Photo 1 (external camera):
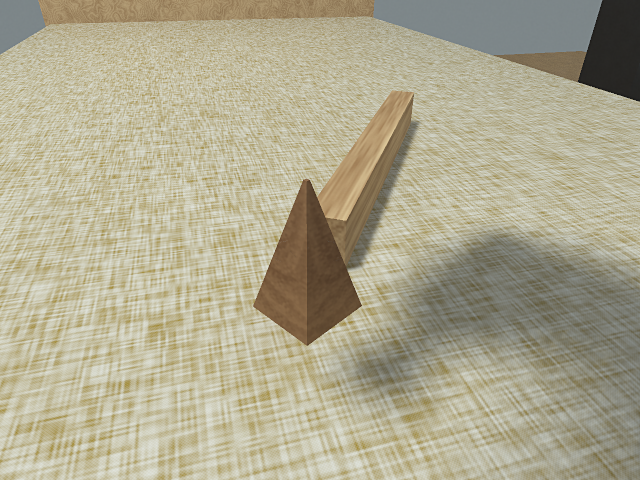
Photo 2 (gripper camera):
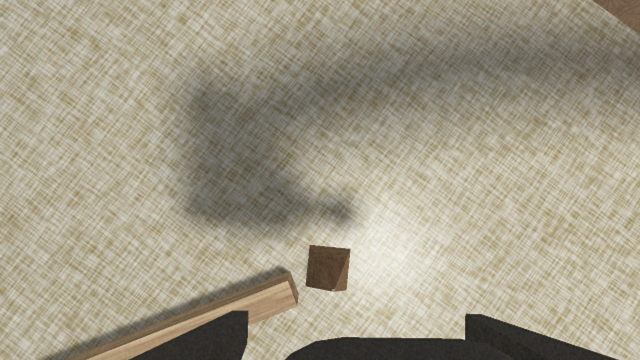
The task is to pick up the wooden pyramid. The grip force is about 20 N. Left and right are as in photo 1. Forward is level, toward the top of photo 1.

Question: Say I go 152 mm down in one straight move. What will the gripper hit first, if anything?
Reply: The wooden pyramid
